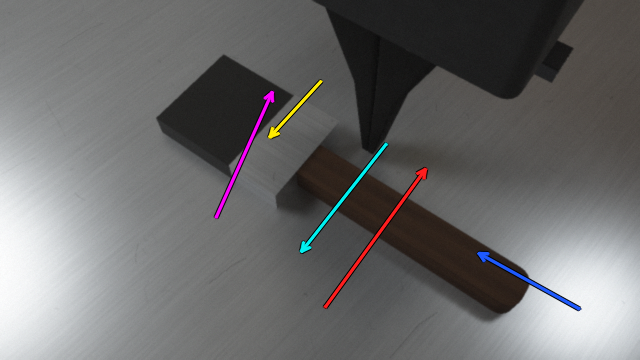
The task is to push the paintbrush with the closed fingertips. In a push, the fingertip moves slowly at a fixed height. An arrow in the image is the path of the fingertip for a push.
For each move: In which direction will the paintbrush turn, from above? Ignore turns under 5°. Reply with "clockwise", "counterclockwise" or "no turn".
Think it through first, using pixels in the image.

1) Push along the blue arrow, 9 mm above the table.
Center of mass: (307, 163)
Path: (579, 308) to (478, 253)
Looking along the push, its line passes 1 mm right of the center of mass.
That leaves almost no lever to turn it.
Answer: no turn
